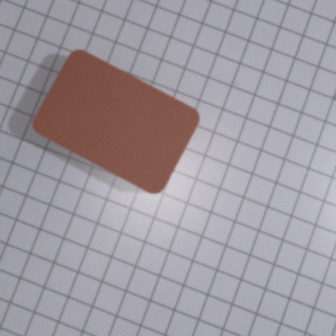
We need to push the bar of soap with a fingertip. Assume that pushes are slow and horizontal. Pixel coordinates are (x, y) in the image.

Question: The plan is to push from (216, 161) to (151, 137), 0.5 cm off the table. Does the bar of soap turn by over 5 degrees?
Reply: No
